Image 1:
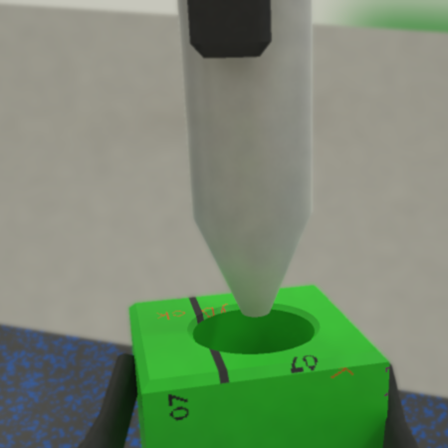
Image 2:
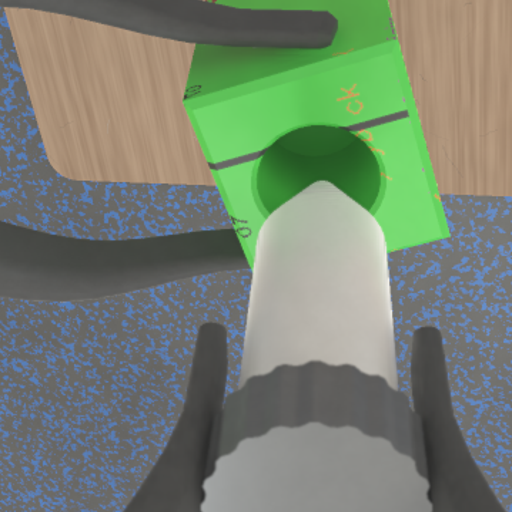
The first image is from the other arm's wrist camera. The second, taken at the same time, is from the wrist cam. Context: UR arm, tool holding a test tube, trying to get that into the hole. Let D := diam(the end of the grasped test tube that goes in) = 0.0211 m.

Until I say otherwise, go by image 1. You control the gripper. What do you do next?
Swing the test tube's rear end 2 degrees away from the viewer, pivoting on its tip. Then push it straight in.
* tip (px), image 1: [255, 311]
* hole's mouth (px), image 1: [253, 325]
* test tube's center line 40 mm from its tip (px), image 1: [247, 86]
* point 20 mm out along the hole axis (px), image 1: [250, 221]
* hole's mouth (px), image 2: [318, 183]
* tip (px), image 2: [322, 193]
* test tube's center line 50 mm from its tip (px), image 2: [318, 375]
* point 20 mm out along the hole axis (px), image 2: [321, 243]
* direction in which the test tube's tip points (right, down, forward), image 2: [0.02, -0.53, 0.85]
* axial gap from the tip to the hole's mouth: 2.8 mm
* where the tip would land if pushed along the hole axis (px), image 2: [321, 186]
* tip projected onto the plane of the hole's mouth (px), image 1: [256, 324]
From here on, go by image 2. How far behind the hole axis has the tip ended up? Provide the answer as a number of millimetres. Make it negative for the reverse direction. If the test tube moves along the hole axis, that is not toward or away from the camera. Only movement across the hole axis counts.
0.5
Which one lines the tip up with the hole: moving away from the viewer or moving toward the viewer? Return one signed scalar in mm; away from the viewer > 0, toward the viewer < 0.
-0.5
